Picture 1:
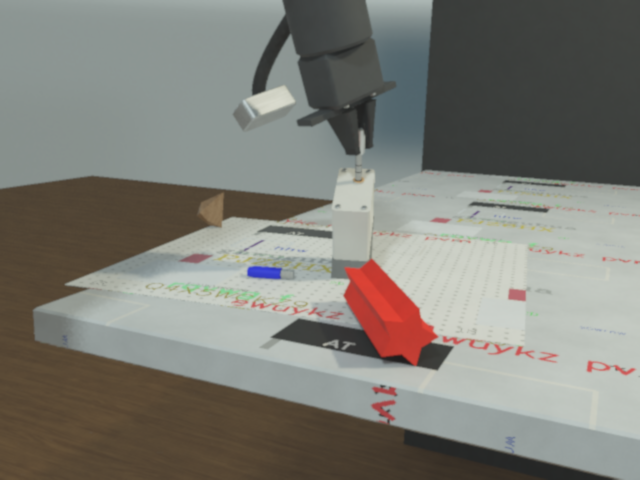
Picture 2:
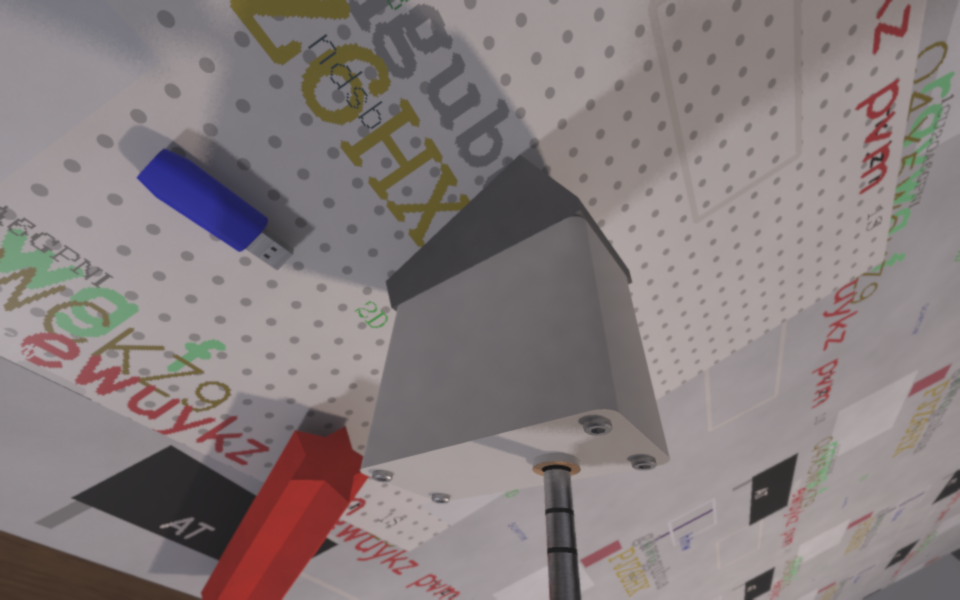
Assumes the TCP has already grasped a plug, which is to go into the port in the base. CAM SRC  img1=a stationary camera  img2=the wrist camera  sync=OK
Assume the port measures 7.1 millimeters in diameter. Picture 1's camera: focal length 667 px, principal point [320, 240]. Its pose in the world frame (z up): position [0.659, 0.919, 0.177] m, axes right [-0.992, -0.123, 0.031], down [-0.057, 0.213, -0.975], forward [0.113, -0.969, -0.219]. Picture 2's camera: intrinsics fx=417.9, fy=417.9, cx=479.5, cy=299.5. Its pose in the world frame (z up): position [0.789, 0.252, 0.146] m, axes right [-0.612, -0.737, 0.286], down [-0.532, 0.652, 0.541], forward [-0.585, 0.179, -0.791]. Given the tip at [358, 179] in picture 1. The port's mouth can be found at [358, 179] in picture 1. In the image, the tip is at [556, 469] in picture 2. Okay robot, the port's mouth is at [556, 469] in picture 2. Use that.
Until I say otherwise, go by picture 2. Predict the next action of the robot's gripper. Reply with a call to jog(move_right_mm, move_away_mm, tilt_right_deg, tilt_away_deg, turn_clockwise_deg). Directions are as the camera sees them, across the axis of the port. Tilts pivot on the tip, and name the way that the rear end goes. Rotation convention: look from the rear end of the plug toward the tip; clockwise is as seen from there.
jog(-0.1, 0.4, 0, 0, 0)
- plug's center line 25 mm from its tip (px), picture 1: [358, 156]
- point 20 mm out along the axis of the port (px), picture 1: [358, 161]
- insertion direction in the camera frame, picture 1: [0.02, 0.80, 0.61]
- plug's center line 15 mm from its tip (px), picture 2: [561, 541]
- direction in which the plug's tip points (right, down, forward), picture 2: [0.05, -0.77, 0.64]
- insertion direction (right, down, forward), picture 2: [0.05, -0.76, 0.64]
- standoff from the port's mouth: 0 mm
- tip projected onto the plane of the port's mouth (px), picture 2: [556, 469]
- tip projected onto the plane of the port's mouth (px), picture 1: [358, 179]
